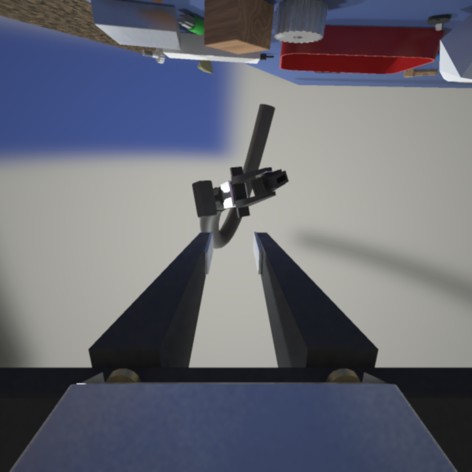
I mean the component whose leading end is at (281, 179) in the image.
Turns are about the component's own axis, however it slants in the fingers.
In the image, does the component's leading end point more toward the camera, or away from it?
toward

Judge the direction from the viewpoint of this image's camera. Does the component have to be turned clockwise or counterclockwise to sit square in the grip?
clockwise

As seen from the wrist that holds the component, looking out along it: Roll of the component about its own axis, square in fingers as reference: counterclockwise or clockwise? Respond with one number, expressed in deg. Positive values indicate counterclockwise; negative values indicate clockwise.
-15

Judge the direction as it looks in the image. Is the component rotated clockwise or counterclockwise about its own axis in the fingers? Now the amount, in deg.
counterclockwise, 15°

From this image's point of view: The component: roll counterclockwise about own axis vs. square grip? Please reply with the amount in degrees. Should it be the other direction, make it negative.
15
